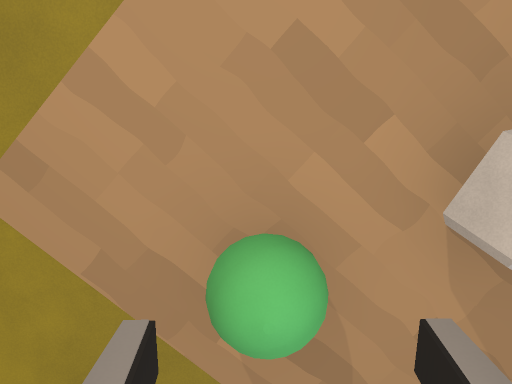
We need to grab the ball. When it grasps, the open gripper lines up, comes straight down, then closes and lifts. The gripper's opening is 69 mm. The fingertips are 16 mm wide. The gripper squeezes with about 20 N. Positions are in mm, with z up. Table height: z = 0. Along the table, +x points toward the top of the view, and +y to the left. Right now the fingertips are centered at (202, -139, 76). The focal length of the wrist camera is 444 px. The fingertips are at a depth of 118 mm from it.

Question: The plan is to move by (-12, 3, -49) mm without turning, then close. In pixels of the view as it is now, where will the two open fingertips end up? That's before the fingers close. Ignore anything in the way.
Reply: (177, 296) and (359, 295)

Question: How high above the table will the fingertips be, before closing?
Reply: 27 mm

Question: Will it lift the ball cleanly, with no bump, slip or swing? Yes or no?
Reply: Yes
